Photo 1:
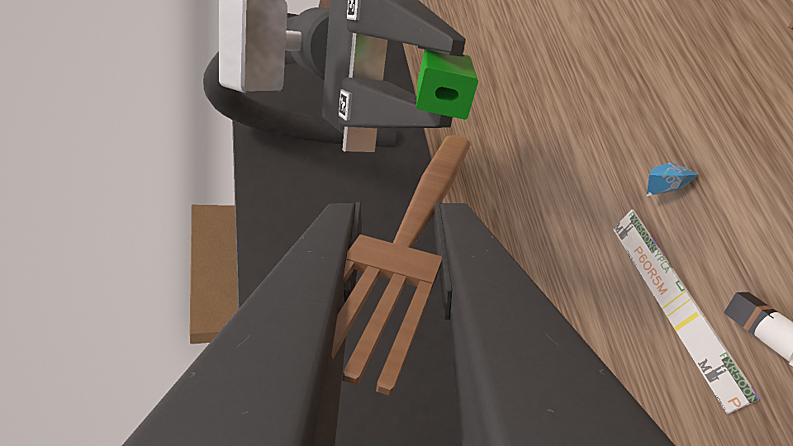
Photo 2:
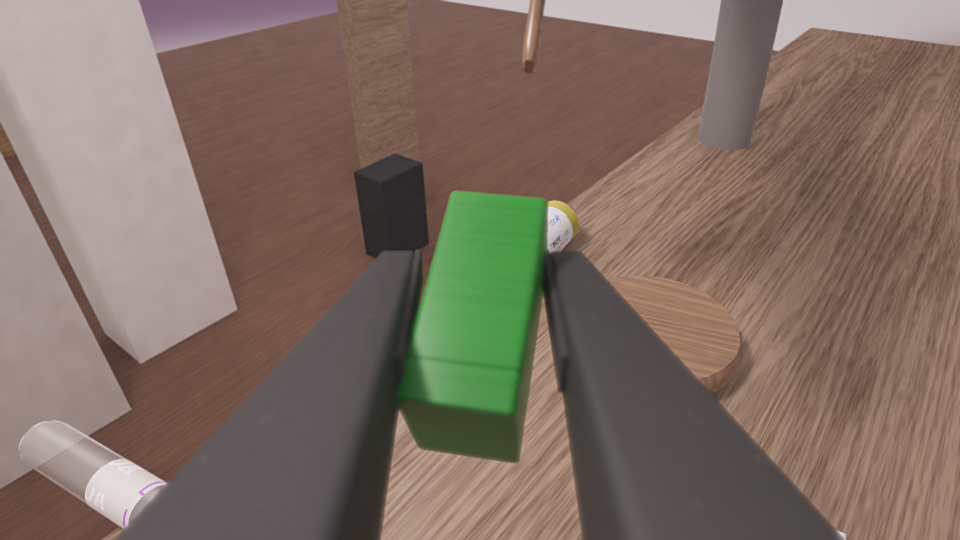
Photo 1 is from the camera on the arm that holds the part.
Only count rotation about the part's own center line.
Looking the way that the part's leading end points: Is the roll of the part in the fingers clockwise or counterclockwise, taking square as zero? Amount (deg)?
Clockwise, 8 degrees

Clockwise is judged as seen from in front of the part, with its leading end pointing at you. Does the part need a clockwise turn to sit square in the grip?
Yes

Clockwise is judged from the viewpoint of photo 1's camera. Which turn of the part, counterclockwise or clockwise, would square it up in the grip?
Counterclockwise

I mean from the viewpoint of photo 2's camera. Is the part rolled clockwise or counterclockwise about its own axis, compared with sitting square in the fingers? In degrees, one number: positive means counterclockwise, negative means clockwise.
8

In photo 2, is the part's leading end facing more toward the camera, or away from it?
Toward
